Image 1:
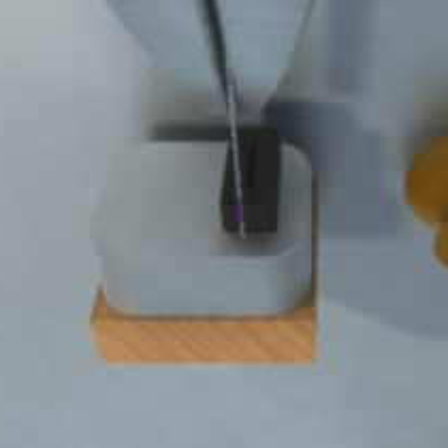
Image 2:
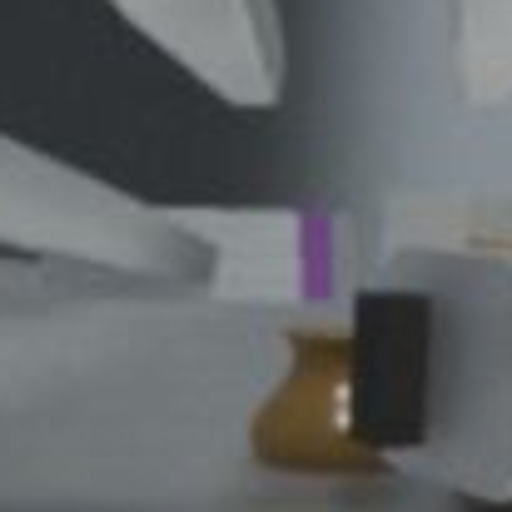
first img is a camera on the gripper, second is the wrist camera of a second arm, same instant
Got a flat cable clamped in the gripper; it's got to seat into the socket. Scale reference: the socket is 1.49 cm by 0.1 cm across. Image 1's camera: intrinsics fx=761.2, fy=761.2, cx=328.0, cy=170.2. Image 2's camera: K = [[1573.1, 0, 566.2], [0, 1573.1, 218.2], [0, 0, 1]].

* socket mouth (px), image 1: (251, 164)
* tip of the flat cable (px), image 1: (241, 211)
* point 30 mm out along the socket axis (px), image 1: (241, 49)
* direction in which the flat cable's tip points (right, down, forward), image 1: [-0.01, 0.75, 0.66]
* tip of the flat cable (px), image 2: (353, 257)
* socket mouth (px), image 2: (367, 368)
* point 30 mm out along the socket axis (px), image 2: (198, 373)
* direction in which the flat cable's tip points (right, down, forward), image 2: [0.81, 0.03, 0.59]
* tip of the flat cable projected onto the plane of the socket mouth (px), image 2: (374, 258)
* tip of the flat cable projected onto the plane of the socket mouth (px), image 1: (242, 224)

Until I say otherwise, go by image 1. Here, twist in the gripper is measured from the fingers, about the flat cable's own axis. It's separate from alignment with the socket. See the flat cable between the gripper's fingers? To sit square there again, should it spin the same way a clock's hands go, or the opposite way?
It should spin the same way as a clock's hands, by 8°.

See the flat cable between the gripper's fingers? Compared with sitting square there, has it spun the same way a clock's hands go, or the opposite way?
It has spun the opposite way to a clock's hands, by 8°.

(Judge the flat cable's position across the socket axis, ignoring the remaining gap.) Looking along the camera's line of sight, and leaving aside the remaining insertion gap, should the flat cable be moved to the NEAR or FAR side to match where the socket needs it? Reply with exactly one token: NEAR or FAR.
FAR

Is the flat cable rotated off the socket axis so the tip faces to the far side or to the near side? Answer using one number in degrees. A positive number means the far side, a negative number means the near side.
0

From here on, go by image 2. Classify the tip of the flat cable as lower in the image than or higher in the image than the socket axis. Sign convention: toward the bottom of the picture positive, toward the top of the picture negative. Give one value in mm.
-18.5
